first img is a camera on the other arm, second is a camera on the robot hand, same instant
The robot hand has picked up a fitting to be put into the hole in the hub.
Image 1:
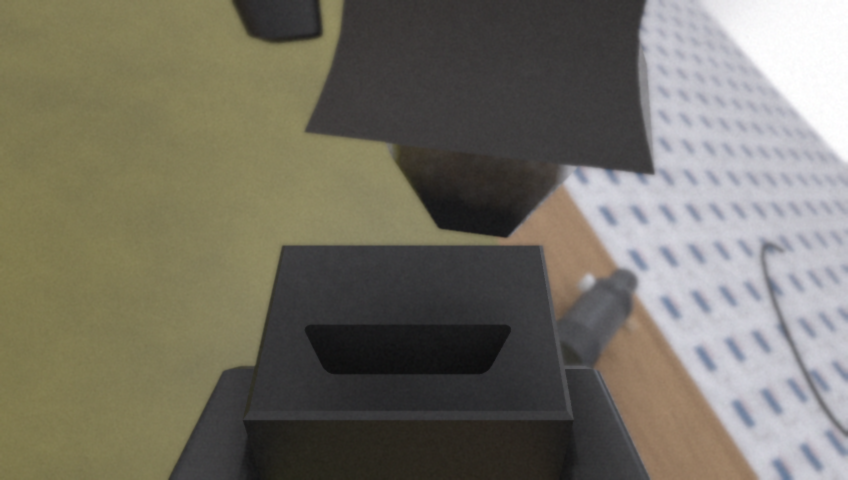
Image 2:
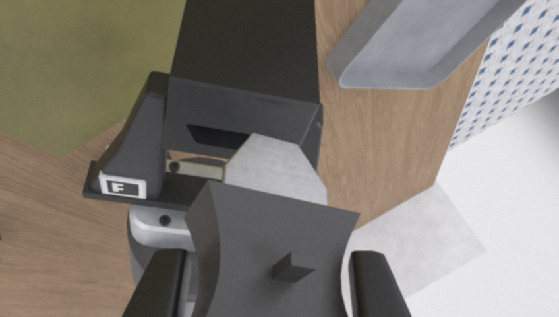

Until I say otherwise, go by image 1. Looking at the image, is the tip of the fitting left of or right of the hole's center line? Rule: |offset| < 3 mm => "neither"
right
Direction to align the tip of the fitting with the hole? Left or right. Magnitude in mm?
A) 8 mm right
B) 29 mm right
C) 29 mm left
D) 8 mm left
D
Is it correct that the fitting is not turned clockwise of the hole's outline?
No
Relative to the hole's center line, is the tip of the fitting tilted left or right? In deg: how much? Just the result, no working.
left, 1°
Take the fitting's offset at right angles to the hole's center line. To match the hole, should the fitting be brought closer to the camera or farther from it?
Closer
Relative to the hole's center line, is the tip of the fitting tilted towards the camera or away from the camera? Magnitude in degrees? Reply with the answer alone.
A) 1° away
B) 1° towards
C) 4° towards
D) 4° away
D
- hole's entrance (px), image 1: [407, 348]
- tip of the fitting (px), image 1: [474, 224]
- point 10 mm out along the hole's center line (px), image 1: [405, 295]
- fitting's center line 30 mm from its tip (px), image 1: [493, 19]
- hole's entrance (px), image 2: [232, 140]
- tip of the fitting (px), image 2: [272, 142]
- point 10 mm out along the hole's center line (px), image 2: [229, 169]
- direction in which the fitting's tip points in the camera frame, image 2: [0.01, -0.84, 0.54]
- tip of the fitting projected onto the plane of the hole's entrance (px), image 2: [273, 115]
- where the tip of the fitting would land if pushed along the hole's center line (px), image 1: [471, 272]
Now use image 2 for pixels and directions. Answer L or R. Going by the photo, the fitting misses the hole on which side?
R
